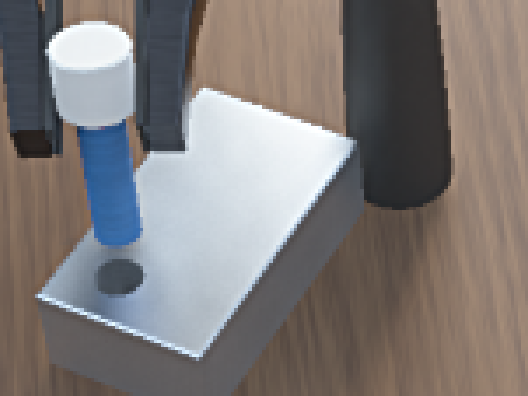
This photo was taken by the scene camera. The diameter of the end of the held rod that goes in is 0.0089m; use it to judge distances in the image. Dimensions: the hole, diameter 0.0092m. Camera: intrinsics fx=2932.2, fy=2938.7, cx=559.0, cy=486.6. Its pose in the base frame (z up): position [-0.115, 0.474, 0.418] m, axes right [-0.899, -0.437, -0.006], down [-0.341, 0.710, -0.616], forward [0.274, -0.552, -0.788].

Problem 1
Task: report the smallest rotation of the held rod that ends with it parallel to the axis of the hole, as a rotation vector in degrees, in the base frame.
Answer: [-6, -4, 0]
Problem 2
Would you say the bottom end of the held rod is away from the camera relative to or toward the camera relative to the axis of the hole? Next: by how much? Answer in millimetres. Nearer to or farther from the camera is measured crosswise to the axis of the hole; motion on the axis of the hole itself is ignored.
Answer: away, 9 mm
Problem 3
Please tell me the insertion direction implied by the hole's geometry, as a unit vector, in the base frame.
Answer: [0.00, 0.00, -1.00]
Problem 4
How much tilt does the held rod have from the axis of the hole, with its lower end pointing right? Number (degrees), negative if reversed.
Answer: -1
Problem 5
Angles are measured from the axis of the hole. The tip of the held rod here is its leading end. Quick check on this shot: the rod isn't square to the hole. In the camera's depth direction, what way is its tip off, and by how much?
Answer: Toward the camera, 7°
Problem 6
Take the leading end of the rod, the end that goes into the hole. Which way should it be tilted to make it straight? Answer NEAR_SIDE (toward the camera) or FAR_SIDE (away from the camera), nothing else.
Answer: FAR_SIDE
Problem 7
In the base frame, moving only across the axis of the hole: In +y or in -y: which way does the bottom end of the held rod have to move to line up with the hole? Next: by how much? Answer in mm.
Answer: +y, 7 mm
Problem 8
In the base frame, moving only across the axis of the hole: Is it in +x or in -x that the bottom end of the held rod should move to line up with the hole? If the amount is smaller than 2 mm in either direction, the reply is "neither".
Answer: -x
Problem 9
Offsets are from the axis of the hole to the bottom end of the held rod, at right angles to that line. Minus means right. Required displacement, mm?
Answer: 1 mm
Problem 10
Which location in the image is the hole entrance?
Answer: [119, 277]
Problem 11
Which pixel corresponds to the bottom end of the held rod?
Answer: [118, 231]
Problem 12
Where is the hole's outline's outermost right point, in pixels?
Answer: [144, 273]
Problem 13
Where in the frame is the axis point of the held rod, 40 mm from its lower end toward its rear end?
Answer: [90, 54]
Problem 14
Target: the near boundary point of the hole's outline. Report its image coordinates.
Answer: [122, 295]
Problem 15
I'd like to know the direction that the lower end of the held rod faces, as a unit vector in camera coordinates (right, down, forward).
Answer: [0.02, 0.71, 0.71]
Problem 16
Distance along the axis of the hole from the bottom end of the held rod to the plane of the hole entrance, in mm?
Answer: 3 mm
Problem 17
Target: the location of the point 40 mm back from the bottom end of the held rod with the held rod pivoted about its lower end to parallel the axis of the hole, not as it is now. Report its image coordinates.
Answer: [89, 73]
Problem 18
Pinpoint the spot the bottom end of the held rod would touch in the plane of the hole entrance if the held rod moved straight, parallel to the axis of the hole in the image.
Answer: [120, 242]
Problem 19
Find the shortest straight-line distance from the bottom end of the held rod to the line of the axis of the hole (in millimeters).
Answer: 9 mm
